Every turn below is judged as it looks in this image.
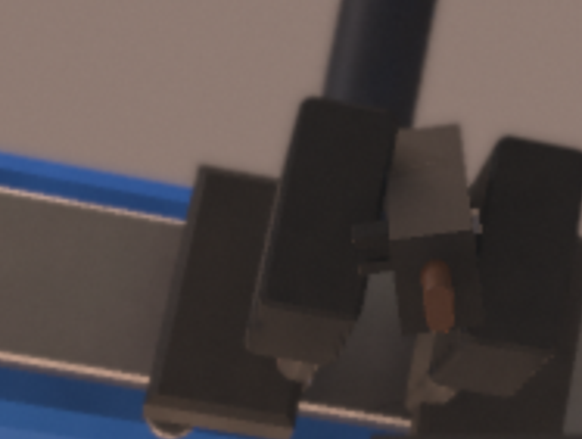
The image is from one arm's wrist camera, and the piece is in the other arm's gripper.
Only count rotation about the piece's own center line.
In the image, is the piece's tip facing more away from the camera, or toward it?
Toward
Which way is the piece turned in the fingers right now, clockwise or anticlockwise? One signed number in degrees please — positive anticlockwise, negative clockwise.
+19.2
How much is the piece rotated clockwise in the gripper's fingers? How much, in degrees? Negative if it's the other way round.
-19.2
